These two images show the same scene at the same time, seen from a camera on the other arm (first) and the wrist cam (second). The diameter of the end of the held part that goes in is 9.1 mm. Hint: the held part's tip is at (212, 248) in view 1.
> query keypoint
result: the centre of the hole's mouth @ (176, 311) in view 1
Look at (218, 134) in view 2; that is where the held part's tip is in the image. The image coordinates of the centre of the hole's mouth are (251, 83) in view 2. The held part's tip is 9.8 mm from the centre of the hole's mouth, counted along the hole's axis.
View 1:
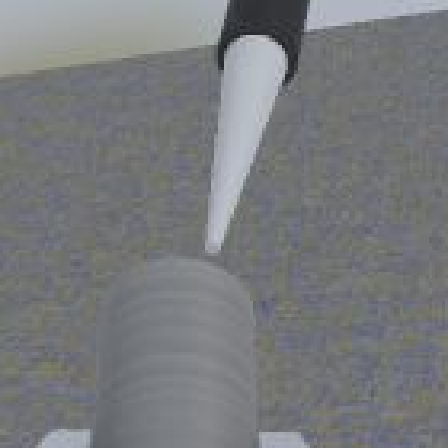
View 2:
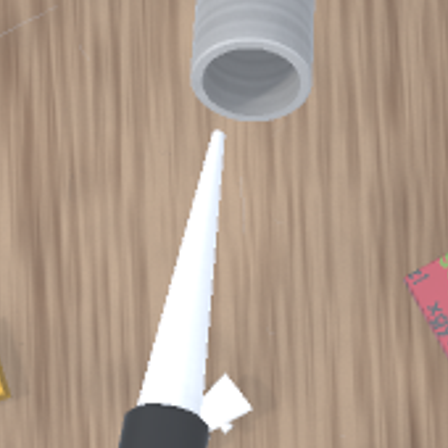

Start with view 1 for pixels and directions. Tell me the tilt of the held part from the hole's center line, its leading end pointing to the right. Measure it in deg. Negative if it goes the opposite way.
-8.3
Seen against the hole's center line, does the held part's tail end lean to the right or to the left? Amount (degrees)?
Right, 8.3°
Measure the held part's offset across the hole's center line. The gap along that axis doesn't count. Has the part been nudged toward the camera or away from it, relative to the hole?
Toward it
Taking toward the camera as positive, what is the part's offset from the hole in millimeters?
1.2 mm
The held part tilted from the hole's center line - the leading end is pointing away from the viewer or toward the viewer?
Toward
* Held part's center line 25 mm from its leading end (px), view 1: (238, 137)
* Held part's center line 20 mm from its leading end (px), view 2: (197, 255)
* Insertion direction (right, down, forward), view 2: [0.04, -0.89, 0.45]
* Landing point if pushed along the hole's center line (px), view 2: (222, 82)
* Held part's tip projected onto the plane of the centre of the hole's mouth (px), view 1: (212, 304)
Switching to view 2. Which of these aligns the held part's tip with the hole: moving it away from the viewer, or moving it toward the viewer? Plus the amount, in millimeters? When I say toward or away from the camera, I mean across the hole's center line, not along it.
Toward, 0.3 mm
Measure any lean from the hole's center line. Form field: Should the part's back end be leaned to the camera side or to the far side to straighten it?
The back end should be leaned 8.4° to the camera side.
